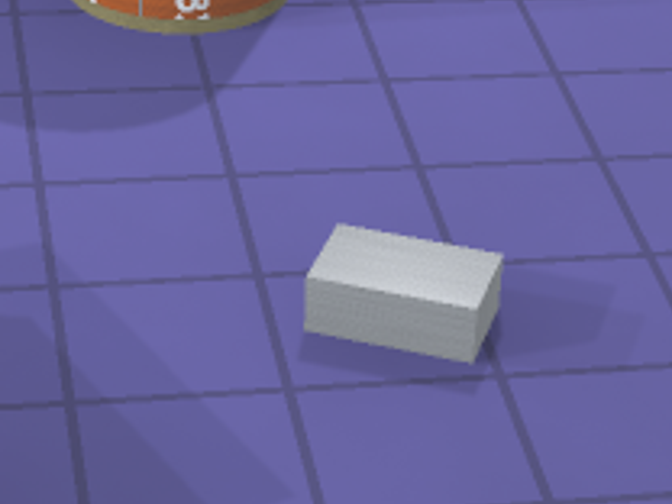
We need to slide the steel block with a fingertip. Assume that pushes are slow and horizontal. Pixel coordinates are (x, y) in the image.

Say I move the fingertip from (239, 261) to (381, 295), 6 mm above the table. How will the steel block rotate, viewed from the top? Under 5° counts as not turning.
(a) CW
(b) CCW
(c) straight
c

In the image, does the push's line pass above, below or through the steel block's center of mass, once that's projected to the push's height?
Through it

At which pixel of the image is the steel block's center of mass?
(404, 292)

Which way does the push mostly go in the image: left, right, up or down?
right
